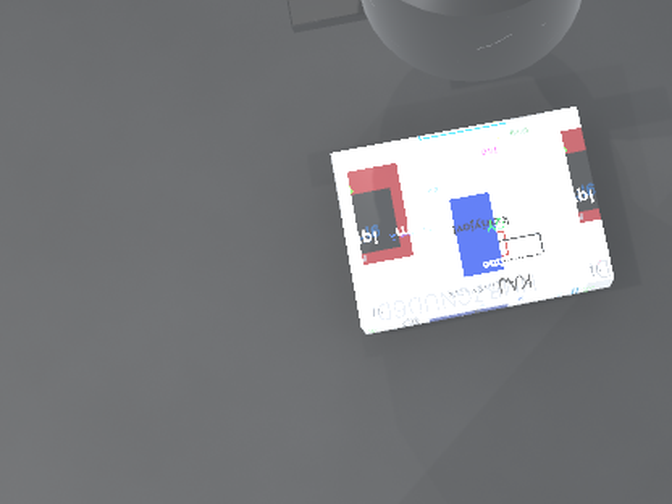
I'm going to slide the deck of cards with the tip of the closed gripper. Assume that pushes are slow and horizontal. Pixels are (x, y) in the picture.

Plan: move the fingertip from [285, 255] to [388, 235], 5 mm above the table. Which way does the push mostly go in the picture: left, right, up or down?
right

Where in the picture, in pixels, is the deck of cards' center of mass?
[471, 220]

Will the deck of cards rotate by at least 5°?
No
